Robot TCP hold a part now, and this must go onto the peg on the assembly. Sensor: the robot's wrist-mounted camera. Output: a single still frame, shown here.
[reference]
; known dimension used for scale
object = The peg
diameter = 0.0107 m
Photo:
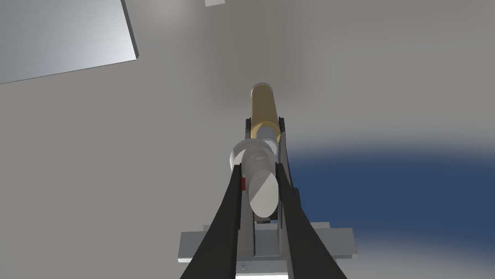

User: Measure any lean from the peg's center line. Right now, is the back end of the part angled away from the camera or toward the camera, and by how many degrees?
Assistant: Toward the camera, 3 degrees

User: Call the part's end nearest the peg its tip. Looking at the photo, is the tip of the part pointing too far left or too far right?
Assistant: It's pointing too far left.

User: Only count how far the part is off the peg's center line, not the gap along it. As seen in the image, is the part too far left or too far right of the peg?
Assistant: Too far left
